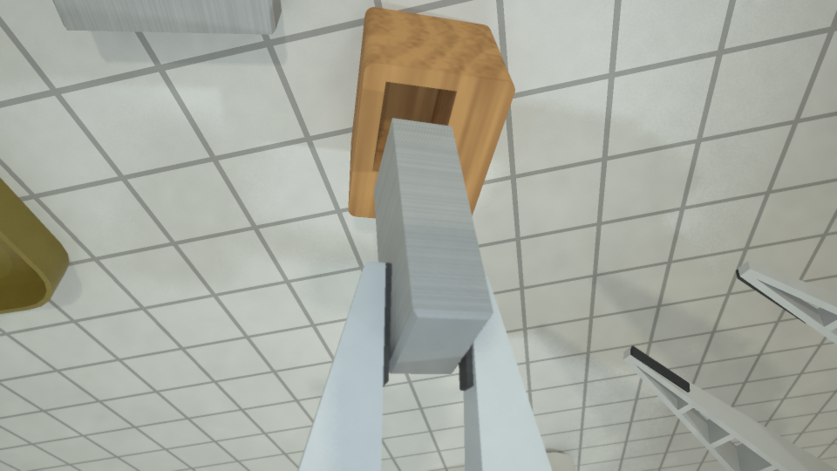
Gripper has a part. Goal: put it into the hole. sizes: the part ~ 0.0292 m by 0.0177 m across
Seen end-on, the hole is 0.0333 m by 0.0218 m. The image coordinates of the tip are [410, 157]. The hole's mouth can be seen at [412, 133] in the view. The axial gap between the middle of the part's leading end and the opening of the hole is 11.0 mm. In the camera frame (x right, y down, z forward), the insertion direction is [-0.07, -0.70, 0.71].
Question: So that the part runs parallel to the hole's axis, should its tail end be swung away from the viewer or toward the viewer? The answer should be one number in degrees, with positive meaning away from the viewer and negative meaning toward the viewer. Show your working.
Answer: Tip at [410, 157]
50 mm back along its center line: [428, 293]
If it were straight, that would be at [422, 281]
The difference has a component of 14.3 px away from the viewer
At about 2.62 px/mm, that's 14.3 / 2.62 = 5.5 mm
Its tail end leans asin(5.5 / 50) = 6° that way, so its tip points toward the viewer
Answer: -6
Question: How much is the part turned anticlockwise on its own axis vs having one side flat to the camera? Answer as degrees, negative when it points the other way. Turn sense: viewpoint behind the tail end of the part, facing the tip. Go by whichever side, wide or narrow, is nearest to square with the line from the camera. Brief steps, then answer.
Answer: Across its tip, its midline runs from [386, 154] to [434, 160]
Square to the camera, that would run from [385, 160] to [434, 154]
So it's rolled about 19° clockwise
Answer: -19
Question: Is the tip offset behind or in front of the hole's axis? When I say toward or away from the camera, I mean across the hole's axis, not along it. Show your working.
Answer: Tip at [410, 157], hole at [412, 133]
Gap along the axis ≈ 11.0 mm
Pushed straight in, it lands at [408, 137]
Its miss has a component of 3.5 px away from the viewer
Scale that way ≈ 2.63 px/mm
Offset = 3.5 / 2.63 = 1.3 mm
Answer: behind
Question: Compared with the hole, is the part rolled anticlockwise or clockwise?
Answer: clockwise
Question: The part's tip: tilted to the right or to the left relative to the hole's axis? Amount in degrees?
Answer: left, 1°
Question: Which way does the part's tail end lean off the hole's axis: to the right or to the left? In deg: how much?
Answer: right, 1°
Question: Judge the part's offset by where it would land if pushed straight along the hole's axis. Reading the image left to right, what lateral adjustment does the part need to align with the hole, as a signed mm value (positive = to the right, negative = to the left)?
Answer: +1.4 mm
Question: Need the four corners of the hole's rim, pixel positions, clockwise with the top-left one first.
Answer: [385, 81], [457, 91], [434, 177], [372, 171]
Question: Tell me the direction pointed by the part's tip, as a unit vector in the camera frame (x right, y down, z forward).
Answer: [-0.10, -0.77, 0.63]
